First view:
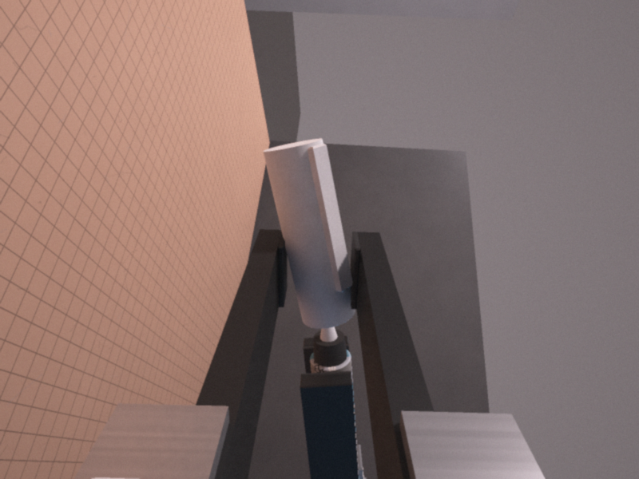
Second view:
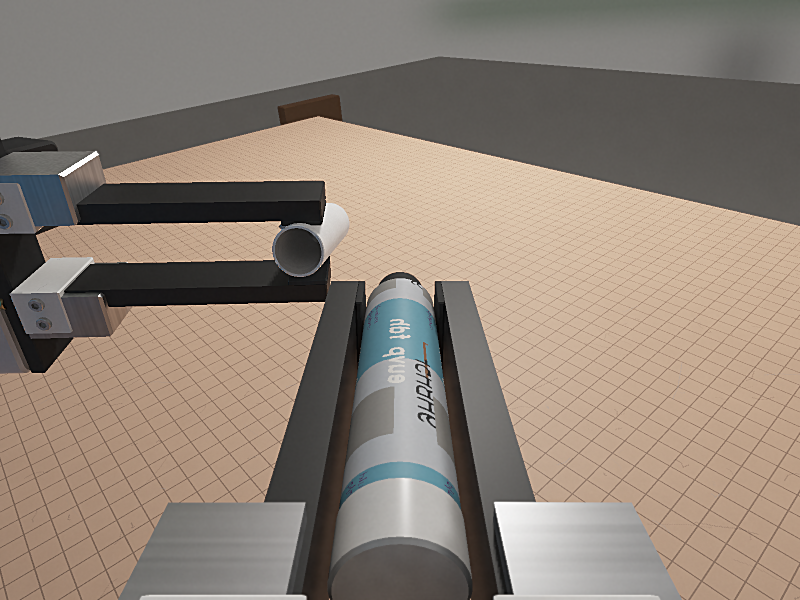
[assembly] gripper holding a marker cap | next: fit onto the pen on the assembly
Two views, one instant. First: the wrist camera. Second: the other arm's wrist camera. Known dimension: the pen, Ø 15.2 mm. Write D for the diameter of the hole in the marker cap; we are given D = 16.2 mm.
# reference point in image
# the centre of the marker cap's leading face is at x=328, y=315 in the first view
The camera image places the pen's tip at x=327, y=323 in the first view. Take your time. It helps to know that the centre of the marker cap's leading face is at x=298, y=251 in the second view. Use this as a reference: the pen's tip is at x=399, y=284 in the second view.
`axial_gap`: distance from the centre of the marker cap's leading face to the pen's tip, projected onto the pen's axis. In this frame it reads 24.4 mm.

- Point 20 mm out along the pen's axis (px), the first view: x=324, y=282
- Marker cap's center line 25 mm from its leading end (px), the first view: x=314, y=246
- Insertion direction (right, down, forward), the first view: [0.08, 0.93, 0.35]
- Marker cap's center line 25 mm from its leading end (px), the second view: x=313, y=237
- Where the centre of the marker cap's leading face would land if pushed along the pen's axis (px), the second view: x=284, y=278
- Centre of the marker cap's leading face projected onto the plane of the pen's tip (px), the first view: x=333, y=374
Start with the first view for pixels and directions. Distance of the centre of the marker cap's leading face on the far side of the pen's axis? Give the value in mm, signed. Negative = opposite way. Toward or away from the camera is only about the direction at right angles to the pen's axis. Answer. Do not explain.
-35.0
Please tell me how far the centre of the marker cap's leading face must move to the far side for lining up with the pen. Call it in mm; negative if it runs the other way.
35.0
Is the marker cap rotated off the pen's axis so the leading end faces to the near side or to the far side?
Near side
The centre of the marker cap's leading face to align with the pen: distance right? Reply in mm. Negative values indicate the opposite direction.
-0.8
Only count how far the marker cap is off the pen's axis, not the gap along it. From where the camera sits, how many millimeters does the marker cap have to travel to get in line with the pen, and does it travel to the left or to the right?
0.8 mm, to the left
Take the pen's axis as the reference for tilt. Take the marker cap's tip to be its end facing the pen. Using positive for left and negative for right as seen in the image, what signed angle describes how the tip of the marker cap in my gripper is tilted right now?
-7°
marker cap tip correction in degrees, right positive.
-7
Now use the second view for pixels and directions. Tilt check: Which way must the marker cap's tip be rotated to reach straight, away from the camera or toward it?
The tip must be rotated 6° away from the camera.
